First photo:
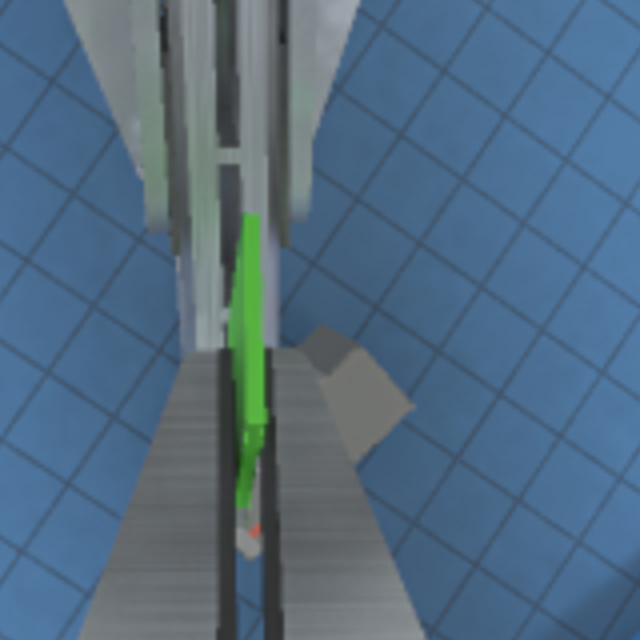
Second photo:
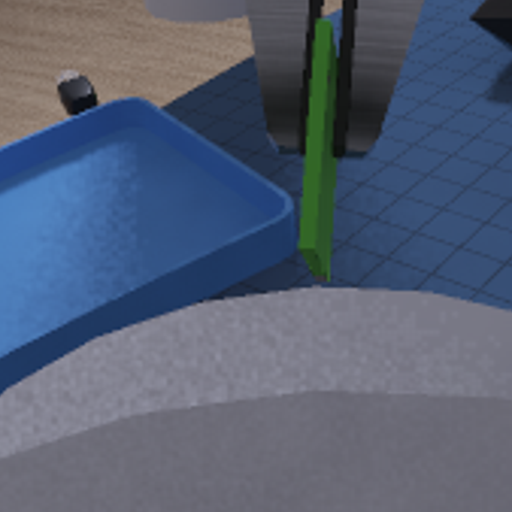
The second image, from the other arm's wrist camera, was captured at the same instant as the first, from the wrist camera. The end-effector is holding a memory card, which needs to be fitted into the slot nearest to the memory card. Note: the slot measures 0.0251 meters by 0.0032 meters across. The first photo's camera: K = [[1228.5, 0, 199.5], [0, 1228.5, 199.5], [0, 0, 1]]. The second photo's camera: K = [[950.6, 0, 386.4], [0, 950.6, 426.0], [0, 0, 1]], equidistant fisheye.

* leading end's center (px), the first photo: x=242, y=271
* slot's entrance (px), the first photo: x=231, y=238
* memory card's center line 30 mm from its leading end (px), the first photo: x=245, y=464
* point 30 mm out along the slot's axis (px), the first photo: x=256, y=369
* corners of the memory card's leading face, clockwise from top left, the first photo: x=243, y=211, x=259, y=212, x=242, y=325, x=227, y=324
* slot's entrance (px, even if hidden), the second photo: x=321, y=349
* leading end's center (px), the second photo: x=315, y=267
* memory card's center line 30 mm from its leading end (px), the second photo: x=329, y=66
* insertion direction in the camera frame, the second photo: [0.03, 0.97, 0.25]
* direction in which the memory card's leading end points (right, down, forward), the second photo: [-0.05, 1.00, -0.02]
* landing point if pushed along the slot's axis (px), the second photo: x=319, y=352
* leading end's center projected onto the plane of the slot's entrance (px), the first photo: x=233, y=224
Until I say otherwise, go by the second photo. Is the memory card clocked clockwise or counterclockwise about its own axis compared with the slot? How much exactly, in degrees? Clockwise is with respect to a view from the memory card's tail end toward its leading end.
clockwise, 5.1°
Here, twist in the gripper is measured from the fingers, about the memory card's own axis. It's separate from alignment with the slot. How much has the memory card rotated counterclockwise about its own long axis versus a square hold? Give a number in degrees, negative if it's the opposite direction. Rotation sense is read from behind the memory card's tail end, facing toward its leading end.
-5.9
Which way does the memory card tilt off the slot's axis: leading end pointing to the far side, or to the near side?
near side
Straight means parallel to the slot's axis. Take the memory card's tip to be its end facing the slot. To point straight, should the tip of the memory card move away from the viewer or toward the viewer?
away
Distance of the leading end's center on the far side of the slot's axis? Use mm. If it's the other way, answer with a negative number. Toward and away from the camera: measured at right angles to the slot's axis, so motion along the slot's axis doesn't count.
-2.4
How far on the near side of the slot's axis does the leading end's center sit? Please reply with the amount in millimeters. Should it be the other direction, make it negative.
2.4
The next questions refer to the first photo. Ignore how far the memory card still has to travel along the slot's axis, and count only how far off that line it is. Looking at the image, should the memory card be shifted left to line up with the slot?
Yes
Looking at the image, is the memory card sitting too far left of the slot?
No
